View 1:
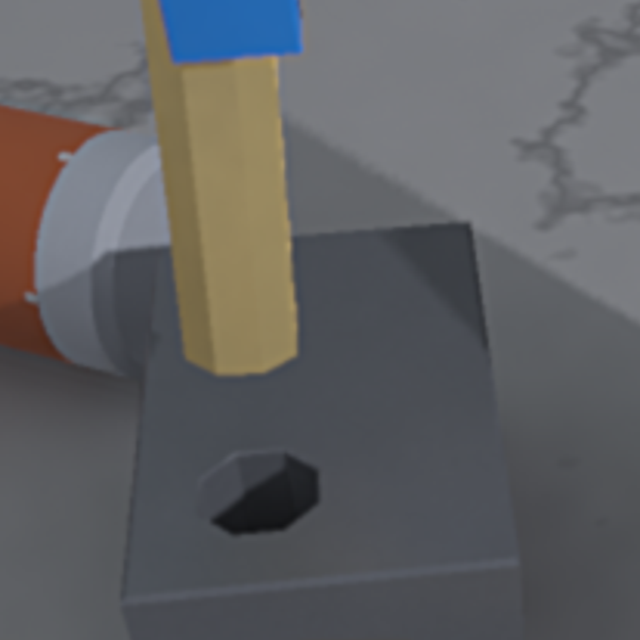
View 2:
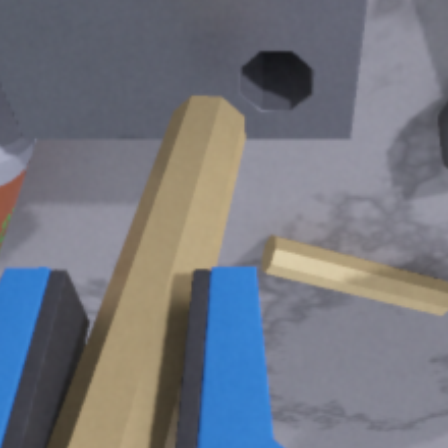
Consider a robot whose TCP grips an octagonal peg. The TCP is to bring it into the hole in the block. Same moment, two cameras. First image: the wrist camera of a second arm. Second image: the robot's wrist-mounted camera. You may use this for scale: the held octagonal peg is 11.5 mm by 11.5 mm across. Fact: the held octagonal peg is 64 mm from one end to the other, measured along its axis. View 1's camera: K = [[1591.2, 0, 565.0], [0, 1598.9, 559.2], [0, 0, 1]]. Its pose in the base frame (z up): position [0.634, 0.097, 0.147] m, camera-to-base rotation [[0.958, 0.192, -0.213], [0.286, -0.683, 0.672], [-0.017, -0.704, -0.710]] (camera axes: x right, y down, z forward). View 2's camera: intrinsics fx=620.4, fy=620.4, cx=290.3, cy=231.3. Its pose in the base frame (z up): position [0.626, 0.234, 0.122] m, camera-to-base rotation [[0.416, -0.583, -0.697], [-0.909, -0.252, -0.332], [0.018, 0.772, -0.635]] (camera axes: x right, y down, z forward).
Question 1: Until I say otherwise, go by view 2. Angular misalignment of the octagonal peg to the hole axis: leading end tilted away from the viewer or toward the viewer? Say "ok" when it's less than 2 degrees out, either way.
Away
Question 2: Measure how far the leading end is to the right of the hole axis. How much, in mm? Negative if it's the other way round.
-11
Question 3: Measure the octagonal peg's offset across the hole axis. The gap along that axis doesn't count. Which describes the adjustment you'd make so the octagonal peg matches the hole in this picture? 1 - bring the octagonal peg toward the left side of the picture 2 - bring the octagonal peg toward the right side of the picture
2
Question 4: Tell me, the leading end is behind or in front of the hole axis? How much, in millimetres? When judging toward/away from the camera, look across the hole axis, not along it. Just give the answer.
1 mm behind
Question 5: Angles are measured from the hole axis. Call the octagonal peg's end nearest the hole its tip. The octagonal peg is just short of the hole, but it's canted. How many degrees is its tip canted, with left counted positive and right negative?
-7°
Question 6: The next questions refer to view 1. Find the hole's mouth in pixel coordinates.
(259, 490)
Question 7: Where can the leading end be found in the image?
(241, 344)
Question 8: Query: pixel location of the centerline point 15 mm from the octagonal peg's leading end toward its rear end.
(228, 215)
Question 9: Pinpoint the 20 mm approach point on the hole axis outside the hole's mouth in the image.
(227, 340)
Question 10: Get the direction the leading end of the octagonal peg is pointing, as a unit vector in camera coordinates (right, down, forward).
[-0.04, 0.78, 0.62]
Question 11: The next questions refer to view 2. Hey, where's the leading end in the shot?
(209, 125)
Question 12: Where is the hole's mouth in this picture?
(276, 82)
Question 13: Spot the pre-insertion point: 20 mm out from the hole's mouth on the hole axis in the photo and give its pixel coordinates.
(276, 162)
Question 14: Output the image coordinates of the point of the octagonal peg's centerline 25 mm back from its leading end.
(176, 236)
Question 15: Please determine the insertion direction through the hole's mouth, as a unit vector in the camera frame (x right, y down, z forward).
[-0.02, -0.77, 0.64]
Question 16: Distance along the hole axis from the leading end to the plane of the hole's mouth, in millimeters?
11 mm
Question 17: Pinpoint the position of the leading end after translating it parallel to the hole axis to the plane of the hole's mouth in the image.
(213, 83)
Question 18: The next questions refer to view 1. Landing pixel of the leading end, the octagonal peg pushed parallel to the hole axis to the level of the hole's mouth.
(257, 424)
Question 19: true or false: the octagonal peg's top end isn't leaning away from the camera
false
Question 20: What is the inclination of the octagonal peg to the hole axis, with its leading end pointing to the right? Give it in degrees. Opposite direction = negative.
-5
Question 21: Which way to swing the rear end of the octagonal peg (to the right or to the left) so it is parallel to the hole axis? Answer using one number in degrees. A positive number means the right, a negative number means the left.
-5
